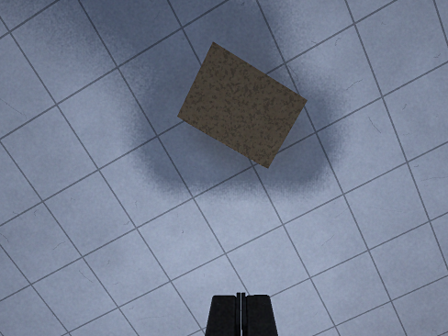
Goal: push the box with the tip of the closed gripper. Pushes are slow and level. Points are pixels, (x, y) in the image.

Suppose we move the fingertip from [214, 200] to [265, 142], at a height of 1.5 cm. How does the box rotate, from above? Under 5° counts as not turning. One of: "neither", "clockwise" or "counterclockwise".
counterclockwise
